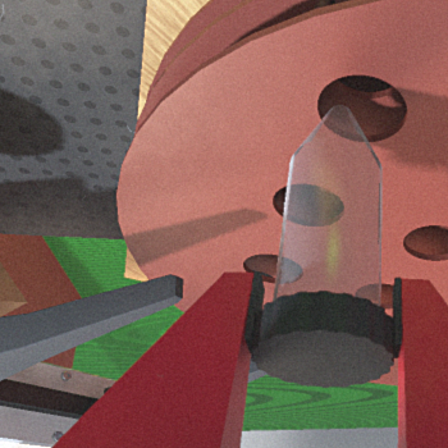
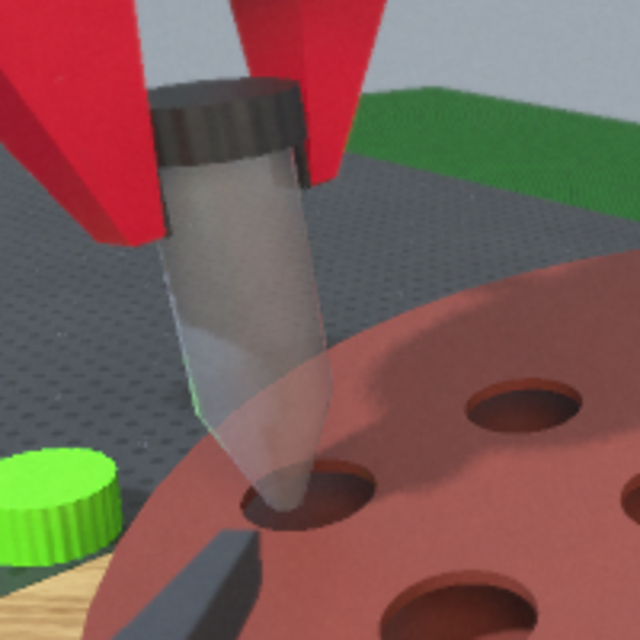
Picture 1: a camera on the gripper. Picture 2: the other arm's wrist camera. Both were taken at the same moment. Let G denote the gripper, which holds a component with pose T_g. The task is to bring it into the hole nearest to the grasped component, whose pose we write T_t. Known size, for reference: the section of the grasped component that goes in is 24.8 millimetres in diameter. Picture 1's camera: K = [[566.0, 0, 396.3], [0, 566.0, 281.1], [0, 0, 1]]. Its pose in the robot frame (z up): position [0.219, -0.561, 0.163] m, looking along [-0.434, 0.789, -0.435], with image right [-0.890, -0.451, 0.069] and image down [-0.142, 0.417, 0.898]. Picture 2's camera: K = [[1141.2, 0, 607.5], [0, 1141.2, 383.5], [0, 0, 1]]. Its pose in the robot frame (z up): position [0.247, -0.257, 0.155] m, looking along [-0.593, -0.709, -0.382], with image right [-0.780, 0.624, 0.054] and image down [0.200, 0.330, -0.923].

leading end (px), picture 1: [340, 113]
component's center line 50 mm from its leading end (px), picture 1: [330, 256]
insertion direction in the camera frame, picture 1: [0.04, -0.88, 0.48]
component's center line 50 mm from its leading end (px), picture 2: [236, 253]
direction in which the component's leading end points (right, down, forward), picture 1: [0.00, -0.85, 0.52]
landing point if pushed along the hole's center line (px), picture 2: [287, 509]
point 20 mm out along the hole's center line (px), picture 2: [292, 404]
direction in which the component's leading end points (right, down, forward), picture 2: [0.06, 0.92, 0.40]
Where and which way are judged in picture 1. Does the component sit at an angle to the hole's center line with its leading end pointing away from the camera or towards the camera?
away
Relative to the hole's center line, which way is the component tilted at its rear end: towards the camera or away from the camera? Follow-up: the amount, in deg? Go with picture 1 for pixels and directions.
towards, 3°
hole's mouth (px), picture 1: [362, 110]
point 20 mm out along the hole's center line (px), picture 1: [357, 164]
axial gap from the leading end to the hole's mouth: 1.6 mm
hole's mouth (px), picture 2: [309, 493]
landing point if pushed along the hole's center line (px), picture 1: [341, 109]
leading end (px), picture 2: [286, 502]
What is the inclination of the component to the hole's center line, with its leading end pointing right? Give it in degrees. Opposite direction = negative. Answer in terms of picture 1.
-2
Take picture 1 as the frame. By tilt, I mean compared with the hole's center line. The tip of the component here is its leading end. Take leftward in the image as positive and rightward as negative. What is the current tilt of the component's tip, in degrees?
2°
